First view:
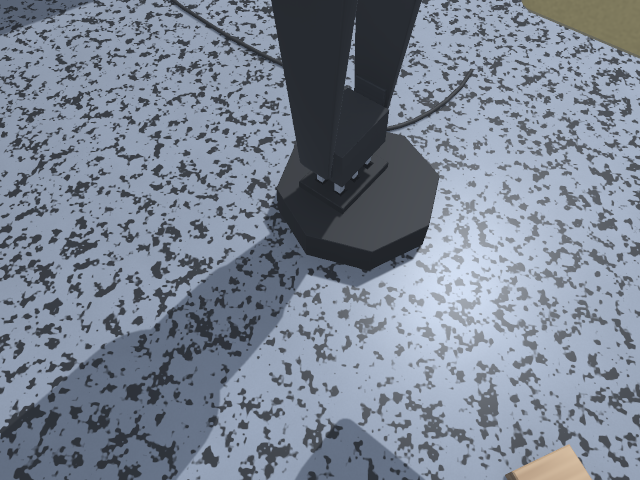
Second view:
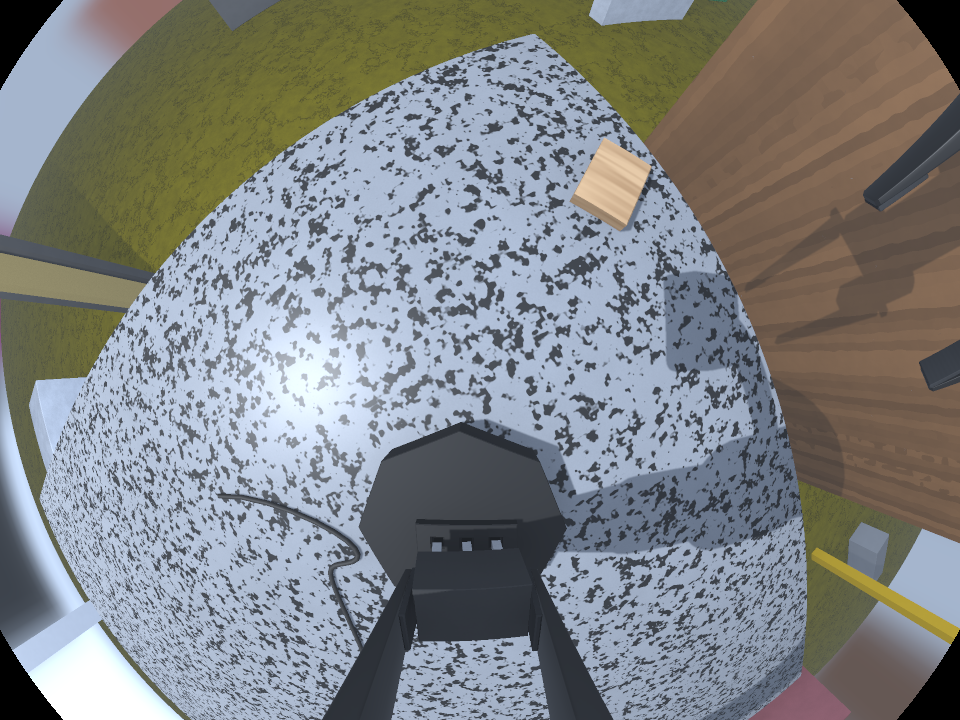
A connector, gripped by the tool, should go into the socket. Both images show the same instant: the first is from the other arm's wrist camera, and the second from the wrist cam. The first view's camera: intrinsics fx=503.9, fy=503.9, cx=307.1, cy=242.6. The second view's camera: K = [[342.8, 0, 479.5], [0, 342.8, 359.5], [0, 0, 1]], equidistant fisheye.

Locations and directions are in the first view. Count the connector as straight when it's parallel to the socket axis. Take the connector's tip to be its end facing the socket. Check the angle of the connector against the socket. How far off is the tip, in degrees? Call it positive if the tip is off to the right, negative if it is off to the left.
+2°
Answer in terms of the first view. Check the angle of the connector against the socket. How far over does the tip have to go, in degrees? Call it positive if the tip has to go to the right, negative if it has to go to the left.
-2°
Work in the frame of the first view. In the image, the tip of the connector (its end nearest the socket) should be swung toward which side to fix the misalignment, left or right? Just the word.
left
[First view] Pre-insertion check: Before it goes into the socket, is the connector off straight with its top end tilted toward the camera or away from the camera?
Its top end is tilted 4° toward the camera.
